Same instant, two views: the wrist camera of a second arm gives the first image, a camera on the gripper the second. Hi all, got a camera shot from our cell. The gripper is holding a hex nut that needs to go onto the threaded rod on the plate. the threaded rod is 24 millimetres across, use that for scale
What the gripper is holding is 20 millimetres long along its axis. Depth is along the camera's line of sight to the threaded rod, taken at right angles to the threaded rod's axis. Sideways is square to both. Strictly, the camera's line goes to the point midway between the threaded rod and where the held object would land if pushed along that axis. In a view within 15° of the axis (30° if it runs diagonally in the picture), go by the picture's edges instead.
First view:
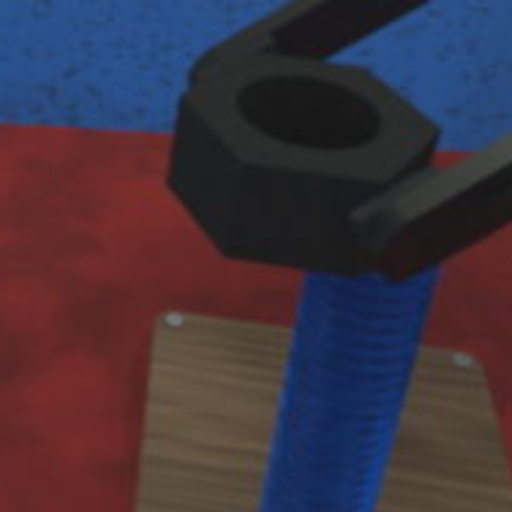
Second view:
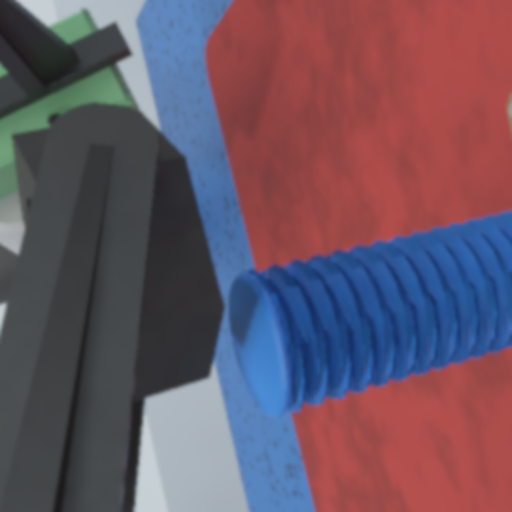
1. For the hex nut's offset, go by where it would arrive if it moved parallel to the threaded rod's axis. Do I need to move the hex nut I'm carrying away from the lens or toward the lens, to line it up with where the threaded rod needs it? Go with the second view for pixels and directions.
I need to move it toward the lens.

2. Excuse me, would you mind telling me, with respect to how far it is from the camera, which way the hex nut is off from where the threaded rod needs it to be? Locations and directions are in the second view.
Too far from the camera

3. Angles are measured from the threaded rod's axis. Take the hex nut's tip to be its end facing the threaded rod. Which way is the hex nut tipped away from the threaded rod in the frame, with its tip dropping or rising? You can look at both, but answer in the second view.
rising

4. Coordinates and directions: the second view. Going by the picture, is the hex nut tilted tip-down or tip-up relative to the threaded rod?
tip-up
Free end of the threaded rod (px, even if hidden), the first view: (380, 226)
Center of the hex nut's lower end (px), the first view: (286, 203)
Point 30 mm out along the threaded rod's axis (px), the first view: (412, 89)
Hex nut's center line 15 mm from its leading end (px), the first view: (302, 136)
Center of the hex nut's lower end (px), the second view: (176, 243)
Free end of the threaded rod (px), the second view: (253, 345)
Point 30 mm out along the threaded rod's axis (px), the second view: (58, 396)
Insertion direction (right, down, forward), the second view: [0.90, -0.19, 0.39]
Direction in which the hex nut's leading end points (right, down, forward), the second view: [0.90, -0.23, 0.38]
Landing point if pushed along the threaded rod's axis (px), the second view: (217, 234)
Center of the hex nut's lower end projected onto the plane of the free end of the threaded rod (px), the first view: (281, 233)

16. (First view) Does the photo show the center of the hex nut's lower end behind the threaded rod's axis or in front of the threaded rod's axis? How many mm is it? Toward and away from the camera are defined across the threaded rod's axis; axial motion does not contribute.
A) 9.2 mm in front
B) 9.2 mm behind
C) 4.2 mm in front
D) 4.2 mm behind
A
